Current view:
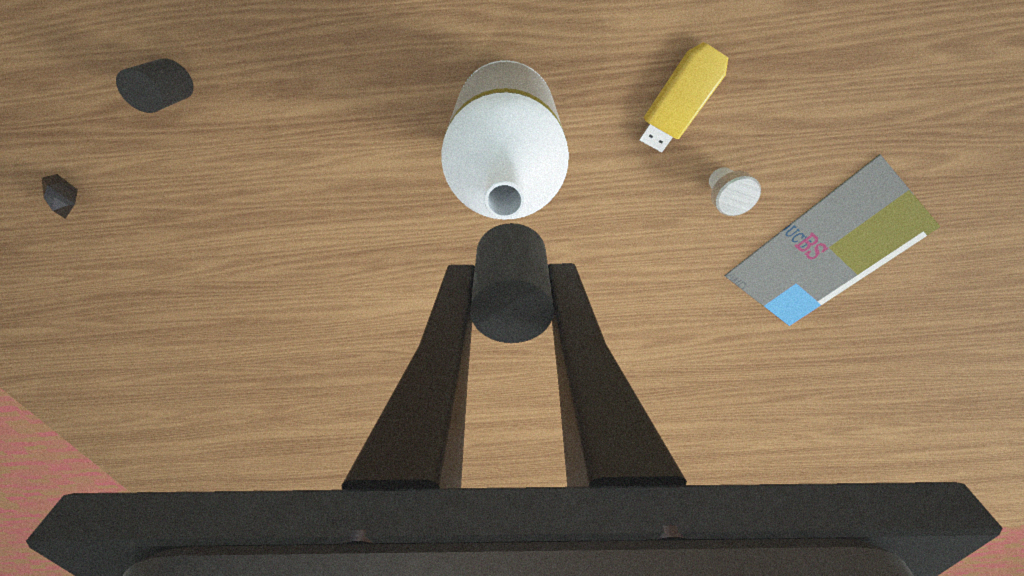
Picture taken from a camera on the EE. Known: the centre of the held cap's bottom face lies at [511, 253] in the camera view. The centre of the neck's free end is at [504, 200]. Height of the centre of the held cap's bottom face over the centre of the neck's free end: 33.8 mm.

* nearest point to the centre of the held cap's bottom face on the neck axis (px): [503, 259]

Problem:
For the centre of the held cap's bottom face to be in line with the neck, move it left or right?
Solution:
left

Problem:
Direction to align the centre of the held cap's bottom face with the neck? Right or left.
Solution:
left
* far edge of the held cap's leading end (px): [511, 281]
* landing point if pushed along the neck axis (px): [510, 195]
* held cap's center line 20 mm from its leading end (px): [511, 302]
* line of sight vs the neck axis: 26.0 deg

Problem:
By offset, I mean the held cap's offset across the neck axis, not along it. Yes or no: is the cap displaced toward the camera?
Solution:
Yes

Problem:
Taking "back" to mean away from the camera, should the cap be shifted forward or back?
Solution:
back
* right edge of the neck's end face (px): [525, 200]
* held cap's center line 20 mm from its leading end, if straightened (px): [511, 302]

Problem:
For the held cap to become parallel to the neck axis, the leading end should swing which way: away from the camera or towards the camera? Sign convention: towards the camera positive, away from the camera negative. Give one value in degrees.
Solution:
0.0
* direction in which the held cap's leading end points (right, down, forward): [-0.01, -0.61, 0.79]
